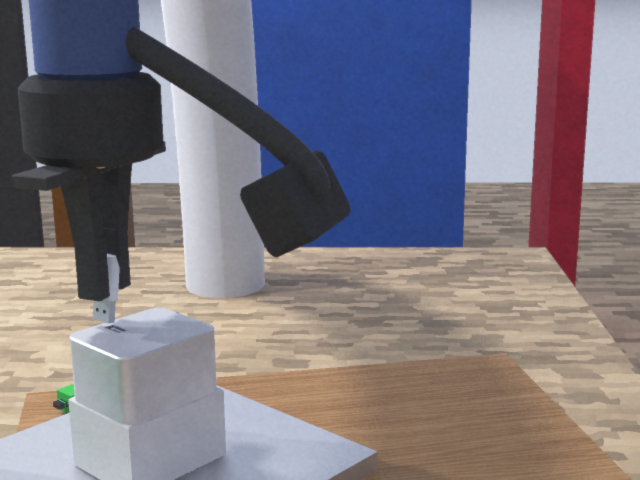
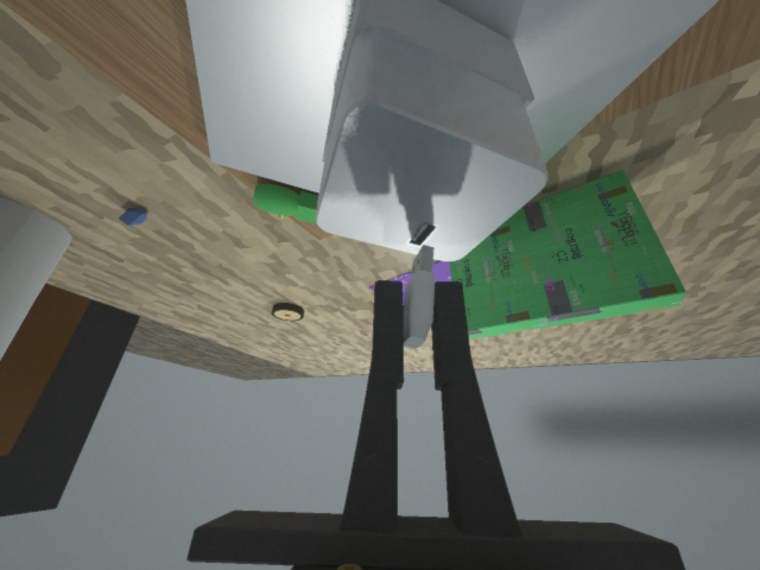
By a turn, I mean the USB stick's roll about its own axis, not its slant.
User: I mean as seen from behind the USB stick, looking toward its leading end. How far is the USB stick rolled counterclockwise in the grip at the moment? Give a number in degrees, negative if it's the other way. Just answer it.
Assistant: -13
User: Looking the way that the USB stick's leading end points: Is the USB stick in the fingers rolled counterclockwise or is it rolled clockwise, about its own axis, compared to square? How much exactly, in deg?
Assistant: 13° clockwise
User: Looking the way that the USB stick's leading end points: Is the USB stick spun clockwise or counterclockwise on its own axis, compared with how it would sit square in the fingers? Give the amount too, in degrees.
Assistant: 13° clockwise
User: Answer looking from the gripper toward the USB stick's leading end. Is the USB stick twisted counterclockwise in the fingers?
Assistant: No
